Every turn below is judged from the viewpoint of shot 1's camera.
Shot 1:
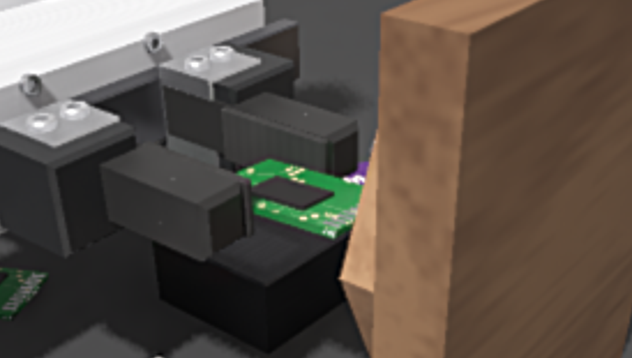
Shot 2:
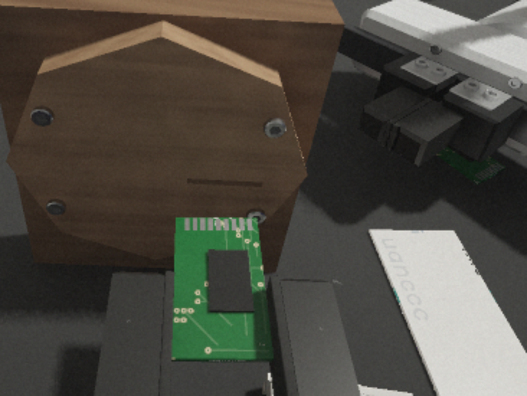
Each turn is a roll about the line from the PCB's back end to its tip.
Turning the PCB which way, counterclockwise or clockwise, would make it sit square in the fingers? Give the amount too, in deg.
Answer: Counterclockwise, 4 degrees
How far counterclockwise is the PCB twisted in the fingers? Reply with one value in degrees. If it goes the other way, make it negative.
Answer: -4
